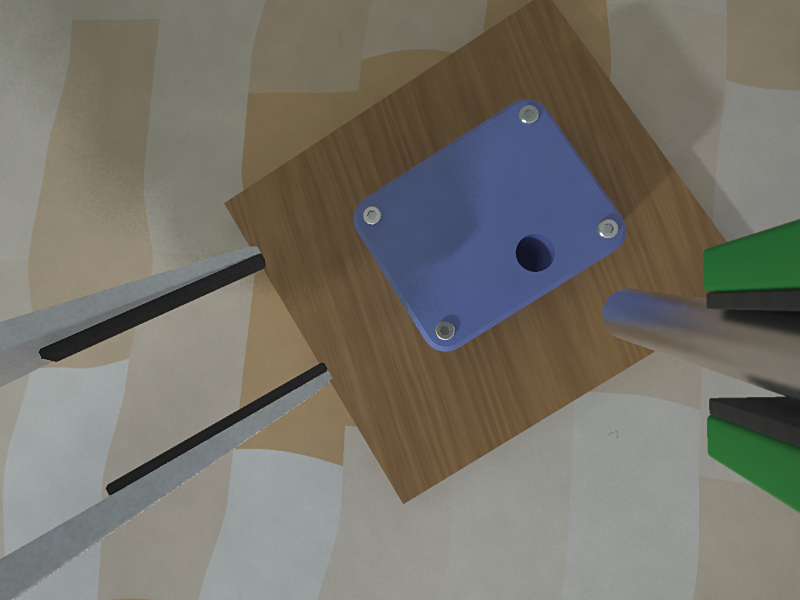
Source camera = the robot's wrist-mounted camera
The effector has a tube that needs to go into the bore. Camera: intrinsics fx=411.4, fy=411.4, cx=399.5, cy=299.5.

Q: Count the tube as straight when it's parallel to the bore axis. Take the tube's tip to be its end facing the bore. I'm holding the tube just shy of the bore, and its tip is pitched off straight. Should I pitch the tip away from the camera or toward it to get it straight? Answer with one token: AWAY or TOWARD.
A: AWAY
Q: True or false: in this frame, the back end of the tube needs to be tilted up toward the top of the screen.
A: True
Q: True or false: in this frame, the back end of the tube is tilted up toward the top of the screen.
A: False
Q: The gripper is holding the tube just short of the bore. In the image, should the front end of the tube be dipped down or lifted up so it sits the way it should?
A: down
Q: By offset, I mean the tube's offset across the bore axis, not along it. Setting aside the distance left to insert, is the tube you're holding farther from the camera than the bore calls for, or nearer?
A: Farther
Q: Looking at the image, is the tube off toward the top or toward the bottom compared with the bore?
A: It's off toward the bottom of the image.
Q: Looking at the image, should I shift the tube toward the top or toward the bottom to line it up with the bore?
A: Shift it toward the top of the image.
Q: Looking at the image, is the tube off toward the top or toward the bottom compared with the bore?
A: It's off toward the bottom of the image.
